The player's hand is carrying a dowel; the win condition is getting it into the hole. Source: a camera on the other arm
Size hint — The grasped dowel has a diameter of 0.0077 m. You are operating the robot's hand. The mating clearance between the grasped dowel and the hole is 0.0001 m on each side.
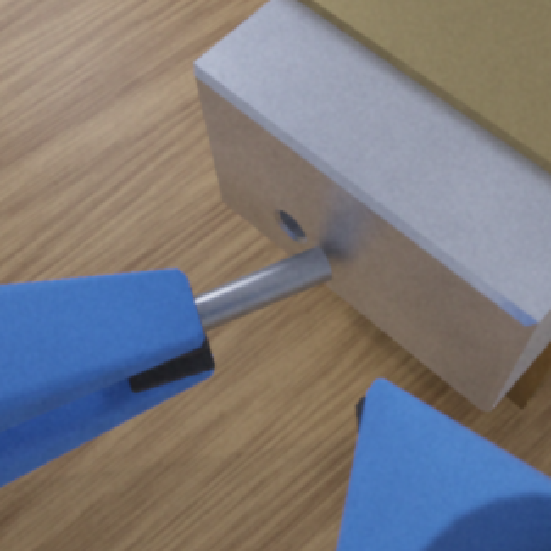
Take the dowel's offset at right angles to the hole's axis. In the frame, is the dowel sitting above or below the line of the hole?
Below
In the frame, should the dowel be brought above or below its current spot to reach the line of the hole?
Above
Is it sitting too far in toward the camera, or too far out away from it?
Too far in toward the camera
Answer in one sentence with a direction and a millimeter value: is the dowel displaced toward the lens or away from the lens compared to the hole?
It is displaced 4 mm toward the lens.
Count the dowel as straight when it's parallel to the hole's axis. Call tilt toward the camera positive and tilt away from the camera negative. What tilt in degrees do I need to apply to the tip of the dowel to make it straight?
-6°
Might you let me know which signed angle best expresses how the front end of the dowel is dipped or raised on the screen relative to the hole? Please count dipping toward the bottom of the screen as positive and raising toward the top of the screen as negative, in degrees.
+21°
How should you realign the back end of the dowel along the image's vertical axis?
Tilt it down
